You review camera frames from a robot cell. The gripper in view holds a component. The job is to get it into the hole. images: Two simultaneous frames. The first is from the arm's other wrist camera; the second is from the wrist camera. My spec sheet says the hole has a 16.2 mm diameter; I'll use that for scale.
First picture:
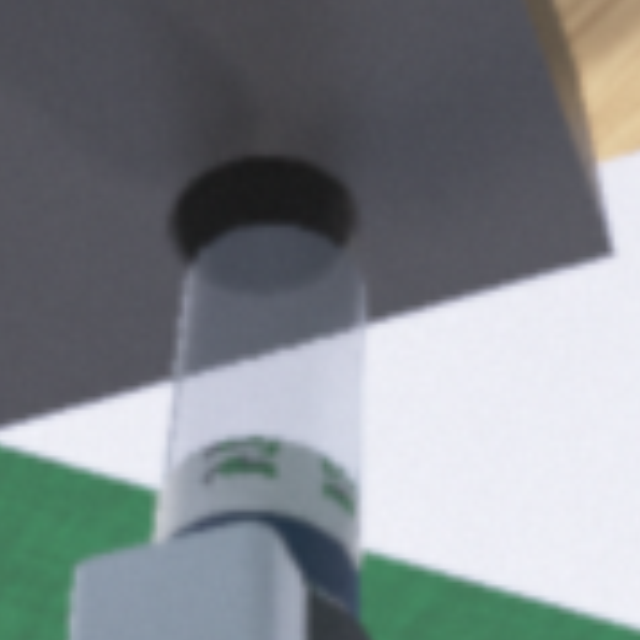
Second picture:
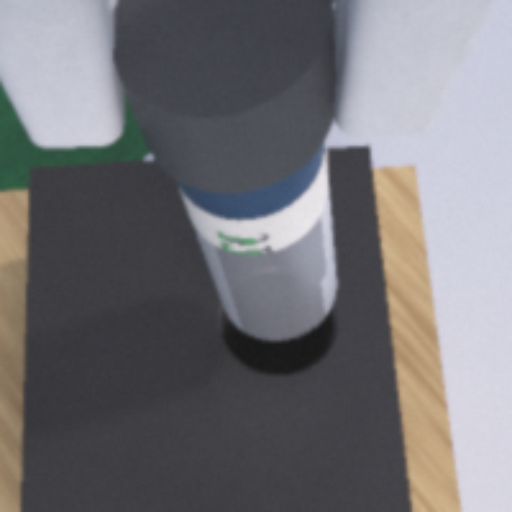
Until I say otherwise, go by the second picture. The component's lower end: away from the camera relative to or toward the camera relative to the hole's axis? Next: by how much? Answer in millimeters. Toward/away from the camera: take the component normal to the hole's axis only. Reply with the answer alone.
away, 0.8 mm
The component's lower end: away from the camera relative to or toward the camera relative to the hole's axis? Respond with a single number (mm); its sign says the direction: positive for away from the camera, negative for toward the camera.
0.8
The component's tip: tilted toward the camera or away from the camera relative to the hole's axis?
away
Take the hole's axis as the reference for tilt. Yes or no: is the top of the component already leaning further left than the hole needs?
yes
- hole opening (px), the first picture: (264, 227)
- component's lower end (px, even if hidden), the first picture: (275, 289)
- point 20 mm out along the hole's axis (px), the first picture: (271, 397)
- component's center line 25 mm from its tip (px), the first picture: (261, 496)
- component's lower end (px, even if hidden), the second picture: (278, 289)
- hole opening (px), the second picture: (277, 320)
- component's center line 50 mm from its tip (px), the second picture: (225, 51)
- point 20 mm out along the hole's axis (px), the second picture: (284, 252)
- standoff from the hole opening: 8.1 mm
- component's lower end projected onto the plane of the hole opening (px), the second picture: (276, 315)
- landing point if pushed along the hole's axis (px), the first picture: (272, 223)
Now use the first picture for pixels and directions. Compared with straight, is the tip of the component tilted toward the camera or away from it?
The tip is tilted 7° away from the camera.
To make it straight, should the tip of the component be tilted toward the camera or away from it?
The tip should be tilted 7° toward the camera.
